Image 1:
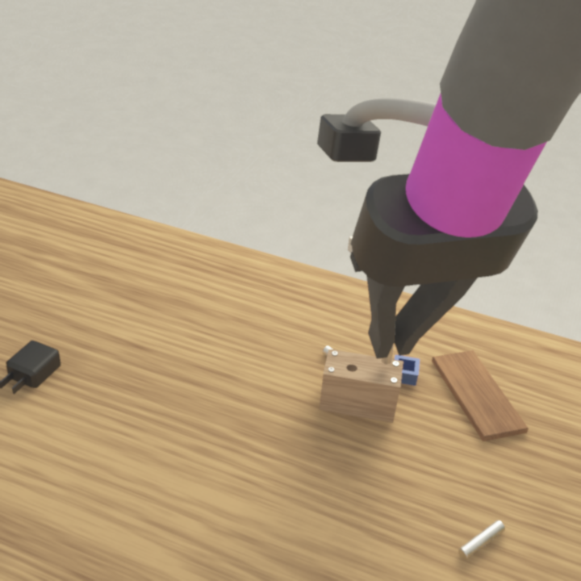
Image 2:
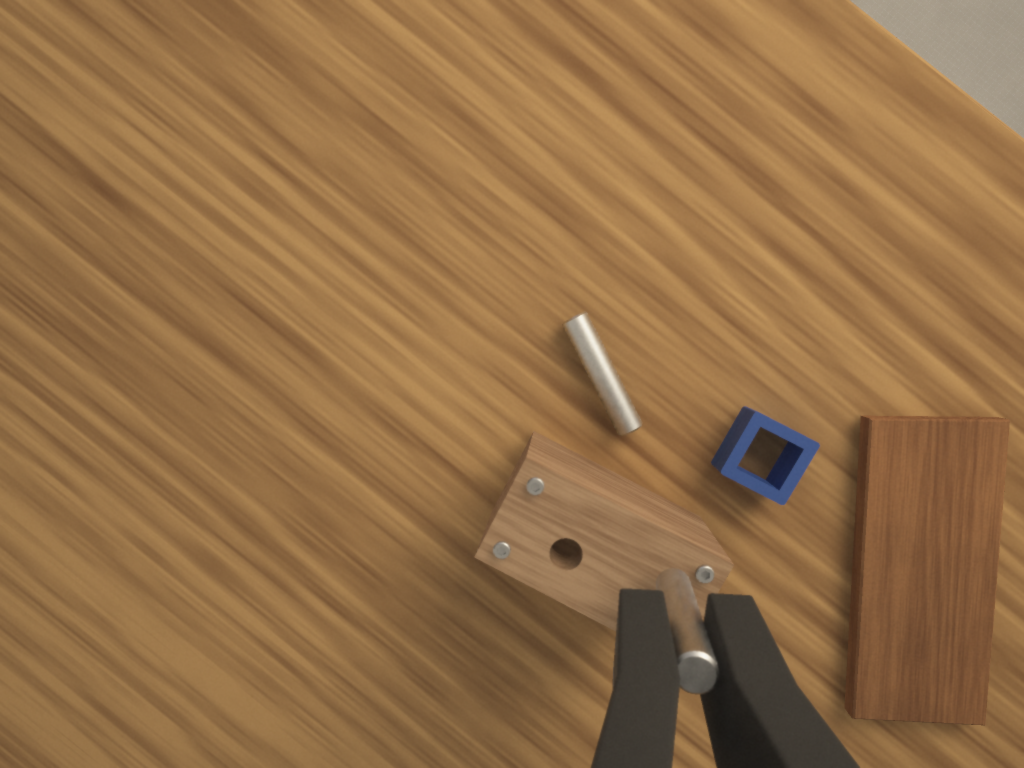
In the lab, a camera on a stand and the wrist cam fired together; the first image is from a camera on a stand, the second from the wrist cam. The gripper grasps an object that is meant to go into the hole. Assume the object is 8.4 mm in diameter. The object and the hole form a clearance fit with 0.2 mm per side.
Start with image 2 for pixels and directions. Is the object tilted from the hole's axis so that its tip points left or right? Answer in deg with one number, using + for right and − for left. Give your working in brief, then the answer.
Tip at x=672, y=583
30 mm back along its center line: x=689, y=647
If it were straight, that would be at x=700, y=648
The difference has a component of 10.5 px left
At about 5.13 px/mm, that's 10.5 / 5.13 = 2.0 mm
Its rear end leans asin(2.0 / 30) = 4° that way, so its tip points right
Answer: 4
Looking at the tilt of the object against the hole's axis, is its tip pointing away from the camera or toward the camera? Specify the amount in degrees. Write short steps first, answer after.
If it were straight, the object would be seen about 26° from end-on
It's seen about 24° from end-on
Its rear end leans 26 - 24 = 2° toward the camera, so its tip points away from the camera
Answer: away, 2°
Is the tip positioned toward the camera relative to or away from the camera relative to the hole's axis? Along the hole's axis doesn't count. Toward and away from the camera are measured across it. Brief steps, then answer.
Image 2: tip at x=672, y=583, hole at x=565, y=554
Image 1: tip at x=386, y=361, hole at x=351, y=368
Let g be the gap along the axis, d the offset away from image 2's camera, and s the offset to the right in image 2
s ≈ 24.8 mm
In image 2 it looks 6.5 mm out along the axis: 0.37 g + 0.91 d - 0.19 s = 6.5
In image 1 it looks 9.4 mm out along the axis: 0.74 g - 0.52 d + 0.41 s = 9.4
Solving: g = 5.9 mm, d = 9.9 mm
Answer: away
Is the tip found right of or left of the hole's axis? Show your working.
Tip at x=672, y=583, hole at x=565, y=554
Gap along the axis ≈ 5.8 mm
Pushed straight in, it lands at x=668, y=573
Its miss has a component of 96.4 px right
Scale that way ≈ 3.89 px/mm
Offset = 96.4 / 3.89 = 24.8 mm
Answer: right
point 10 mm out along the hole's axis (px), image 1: x=353, y=358
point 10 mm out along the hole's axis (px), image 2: x=566, y=569
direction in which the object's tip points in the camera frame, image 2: [0.16, -0.10, 0.98]
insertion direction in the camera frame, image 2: [0.09, -0.10, 0.99]
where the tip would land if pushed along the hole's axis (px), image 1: x=385, y=366
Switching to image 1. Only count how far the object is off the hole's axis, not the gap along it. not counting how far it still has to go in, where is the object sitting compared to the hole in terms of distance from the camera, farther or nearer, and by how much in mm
farther, 8.2 mm
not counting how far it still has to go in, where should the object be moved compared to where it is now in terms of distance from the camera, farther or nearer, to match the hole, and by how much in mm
nearer, 8.2 mm
